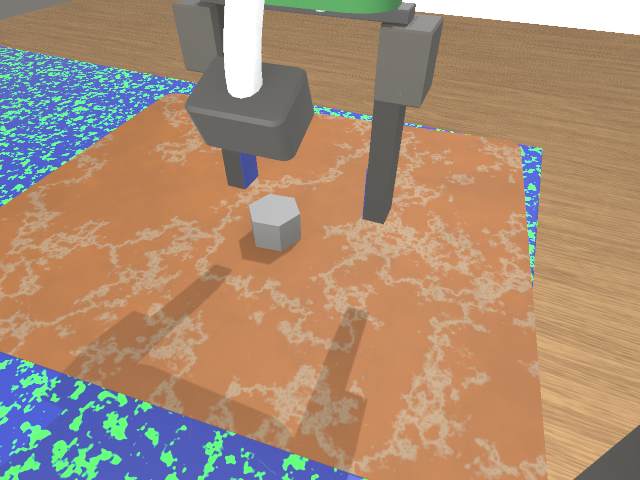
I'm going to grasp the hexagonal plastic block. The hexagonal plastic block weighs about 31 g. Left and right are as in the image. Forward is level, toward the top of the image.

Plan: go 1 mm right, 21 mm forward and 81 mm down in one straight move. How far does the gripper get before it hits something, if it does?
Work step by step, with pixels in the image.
Path of the gripper's tip: [306, 196] to [311, 257]
Height above the table: 64 mm to -18 mm
After 39 mm, a finger hits the hexagonal plastic block at [253, 221].
Answer: About 39 mm
